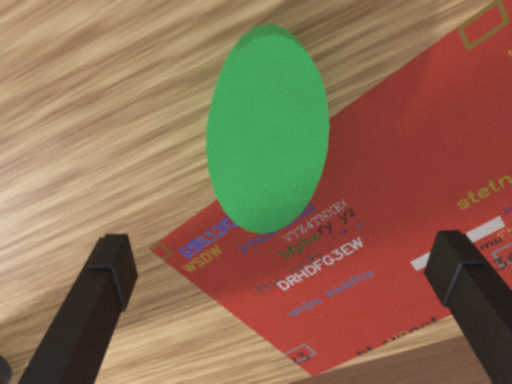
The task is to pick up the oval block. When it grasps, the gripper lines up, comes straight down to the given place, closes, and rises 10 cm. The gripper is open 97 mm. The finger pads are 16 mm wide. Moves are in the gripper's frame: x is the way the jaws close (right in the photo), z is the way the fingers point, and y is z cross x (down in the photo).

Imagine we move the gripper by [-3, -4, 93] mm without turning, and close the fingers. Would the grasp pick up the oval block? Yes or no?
Yes
